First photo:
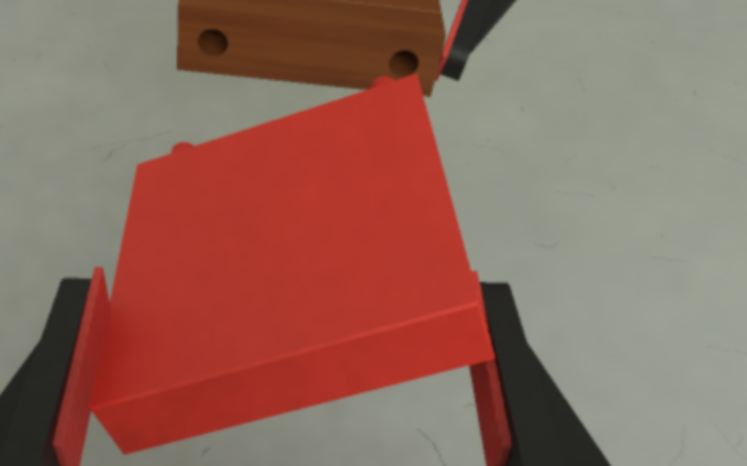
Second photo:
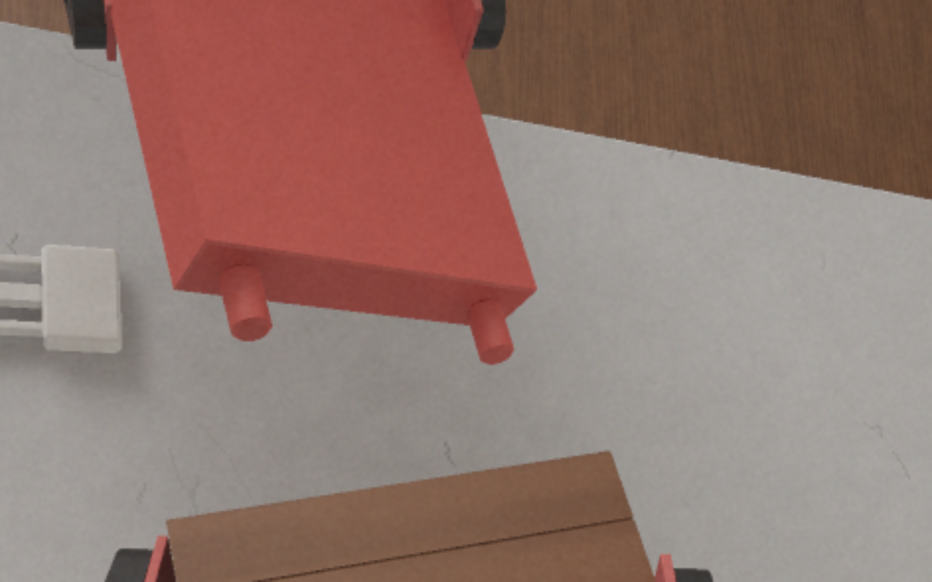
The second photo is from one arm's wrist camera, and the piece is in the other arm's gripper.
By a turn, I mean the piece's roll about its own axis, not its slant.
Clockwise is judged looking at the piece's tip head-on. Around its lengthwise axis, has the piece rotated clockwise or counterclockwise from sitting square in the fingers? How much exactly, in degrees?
19.8° clockwise

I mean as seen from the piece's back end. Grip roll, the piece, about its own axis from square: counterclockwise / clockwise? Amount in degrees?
19.8° counterclockwise

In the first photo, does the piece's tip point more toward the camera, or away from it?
away
